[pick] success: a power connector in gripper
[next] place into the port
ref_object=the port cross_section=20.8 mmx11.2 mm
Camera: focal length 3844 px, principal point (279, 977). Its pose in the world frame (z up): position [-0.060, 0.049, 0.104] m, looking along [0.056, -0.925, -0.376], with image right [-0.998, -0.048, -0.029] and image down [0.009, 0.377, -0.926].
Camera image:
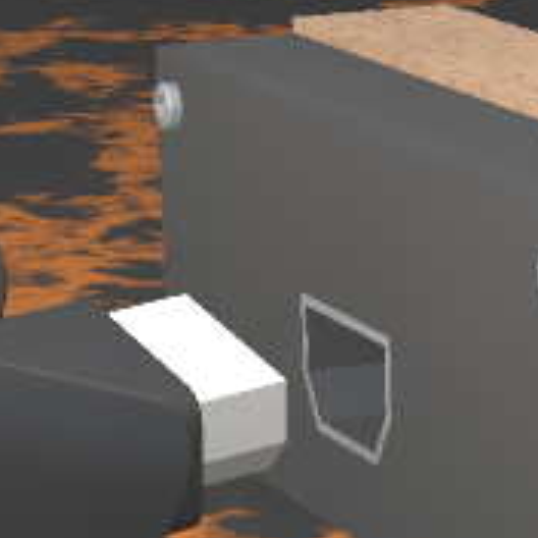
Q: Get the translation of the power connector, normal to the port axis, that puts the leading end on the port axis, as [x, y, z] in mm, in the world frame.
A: [-1.4, 3.2, 0.1]

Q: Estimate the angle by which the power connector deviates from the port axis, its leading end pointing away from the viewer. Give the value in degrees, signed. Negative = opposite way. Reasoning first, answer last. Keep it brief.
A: If it were straight, the power connector would be seen about 71° from end-on
It's seen about 66° from end-on
Its tail end leans 71 - 66 = 5° toward the viewer, so its leading end points away from the viewer
Answer: +5

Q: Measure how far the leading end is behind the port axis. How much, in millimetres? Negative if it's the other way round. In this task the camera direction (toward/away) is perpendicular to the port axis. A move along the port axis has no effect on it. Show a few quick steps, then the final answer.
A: Leading end at (237, 386), port at (345, 381)
Gap along the axis ≈ 10.0 mm
Pushed straight in, it lands at (332, 375)
Its miss has a component of 12.4 px away from the viewer
Scale that way ≈ 3.62 px/mm
Offset = 12.4 / 3.62 = 3.4 mm
Answer: +3.4

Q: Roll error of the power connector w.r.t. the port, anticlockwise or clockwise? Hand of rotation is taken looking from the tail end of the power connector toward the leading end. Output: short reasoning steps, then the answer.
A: Across its leading end, its midline runs from (237, 335) to (238, 436)
Matched to the port, that would run from (230, 331) to (244, 440)
So it's rolled about 14° clockwise
Answer: Clockwise

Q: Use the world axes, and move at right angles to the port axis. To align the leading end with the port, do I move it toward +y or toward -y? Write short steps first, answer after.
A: Move toward the bottom of the picture ≈ 0.7 mm, along [-0.10, 0.22, -0.97]
Move away from the viewer ≈ -3.4 mm, along [0.39, -0.89, -0.24]
y: 0.7 × 0.22 + -3.4 × -0.89 = 3.2 mm
Answer: +y

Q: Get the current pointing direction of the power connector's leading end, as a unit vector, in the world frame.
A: [-0.86, -0.51, 0.09]

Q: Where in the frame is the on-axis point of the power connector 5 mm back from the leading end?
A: (192, 398)

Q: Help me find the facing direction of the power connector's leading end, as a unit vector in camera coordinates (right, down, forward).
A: [0.88, -0.29, 0.39]

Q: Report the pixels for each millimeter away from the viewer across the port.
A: 3.7

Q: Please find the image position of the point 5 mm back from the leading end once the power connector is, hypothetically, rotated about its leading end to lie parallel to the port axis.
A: (189, 392)

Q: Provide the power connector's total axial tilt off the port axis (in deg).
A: 9°
